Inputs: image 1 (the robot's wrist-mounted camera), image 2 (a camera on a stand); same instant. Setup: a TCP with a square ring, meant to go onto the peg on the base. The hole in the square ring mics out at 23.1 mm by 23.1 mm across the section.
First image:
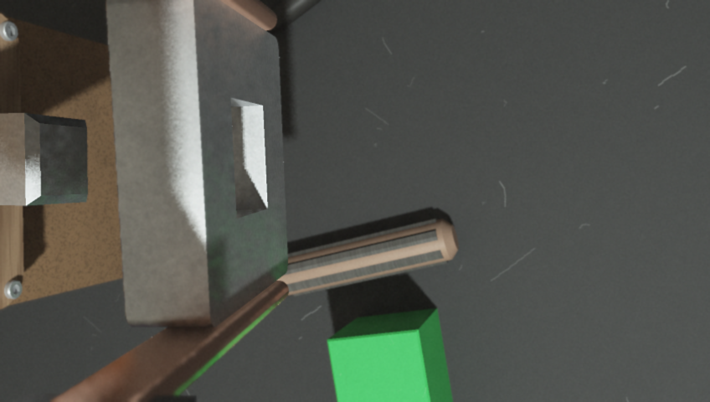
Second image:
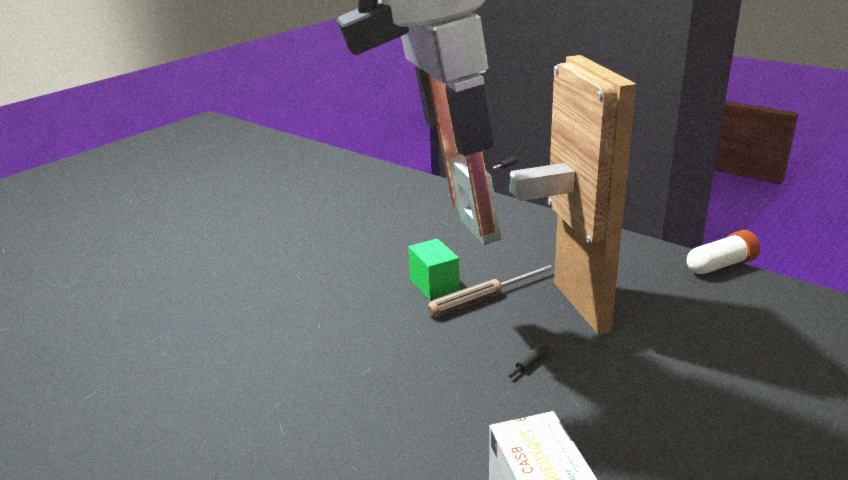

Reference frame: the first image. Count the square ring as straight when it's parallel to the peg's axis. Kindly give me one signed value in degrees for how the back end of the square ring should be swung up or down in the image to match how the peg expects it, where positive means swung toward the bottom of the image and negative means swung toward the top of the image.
+2°
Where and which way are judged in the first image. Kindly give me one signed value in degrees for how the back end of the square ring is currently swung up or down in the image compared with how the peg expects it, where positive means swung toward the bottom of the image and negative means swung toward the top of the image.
-2°
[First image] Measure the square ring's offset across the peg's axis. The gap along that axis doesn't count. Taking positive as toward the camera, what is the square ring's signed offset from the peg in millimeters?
-3.8 mm
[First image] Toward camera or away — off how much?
3.8 mm away from the camera.
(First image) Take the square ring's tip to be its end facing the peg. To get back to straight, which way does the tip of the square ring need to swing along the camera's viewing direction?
Away from the camera
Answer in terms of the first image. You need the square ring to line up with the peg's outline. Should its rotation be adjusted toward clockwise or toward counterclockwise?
It should be adjusted toward clockwise.
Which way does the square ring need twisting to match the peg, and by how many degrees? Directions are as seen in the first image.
Clockwise, 2°
